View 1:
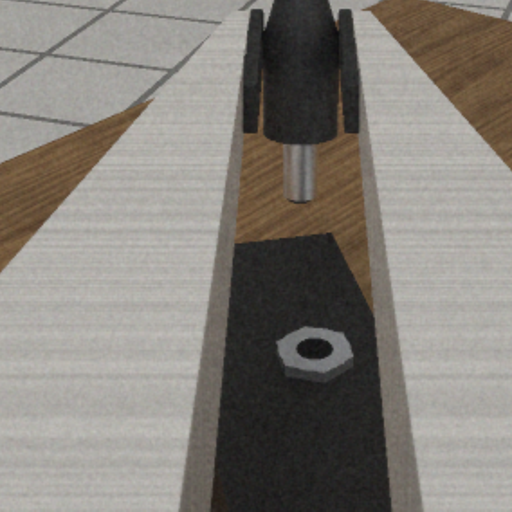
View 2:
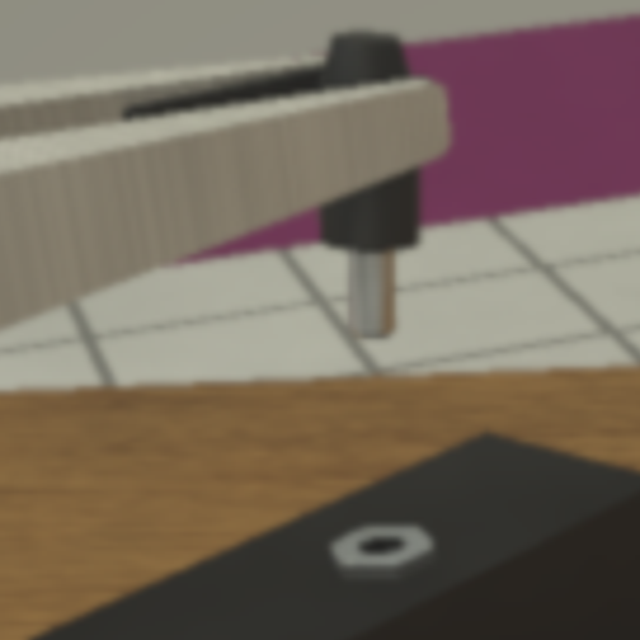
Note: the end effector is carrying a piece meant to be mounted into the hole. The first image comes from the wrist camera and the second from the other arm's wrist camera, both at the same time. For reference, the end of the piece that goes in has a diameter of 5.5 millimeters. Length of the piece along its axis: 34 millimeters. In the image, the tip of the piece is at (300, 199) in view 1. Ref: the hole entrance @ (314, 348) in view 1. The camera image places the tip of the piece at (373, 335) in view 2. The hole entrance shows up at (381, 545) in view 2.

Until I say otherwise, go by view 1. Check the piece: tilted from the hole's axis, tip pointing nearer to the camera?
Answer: Yes
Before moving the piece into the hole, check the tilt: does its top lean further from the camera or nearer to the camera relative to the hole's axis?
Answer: Further
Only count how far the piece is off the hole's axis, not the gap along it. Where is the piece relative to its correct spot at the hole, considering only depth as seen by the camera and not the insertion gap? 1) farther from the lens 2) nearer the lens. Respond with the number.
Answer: 1
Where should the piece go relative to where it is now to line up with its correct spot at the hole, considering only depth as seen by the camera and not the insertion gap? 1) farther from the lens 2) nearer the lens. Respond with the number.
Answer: 2
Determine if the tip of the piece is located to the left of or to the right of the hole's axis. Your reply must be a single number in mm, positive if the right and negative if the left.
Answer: -2.4
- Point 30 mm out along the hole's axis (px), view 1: (315, 180)
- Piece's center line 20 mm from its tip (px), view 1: (300, 77)
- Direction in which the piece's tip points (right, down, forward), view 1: [-0.01, 0.98, 0.19]
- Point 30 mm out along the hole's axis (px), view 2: (350, 304)
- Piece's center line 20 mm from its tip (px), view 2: (368, 161)
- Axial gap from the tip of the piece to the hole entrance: 24.8 mm
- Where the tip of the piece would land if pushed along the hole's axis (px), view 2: (397, 531)
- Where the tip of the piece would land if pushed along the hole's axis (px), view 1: (300, 335)
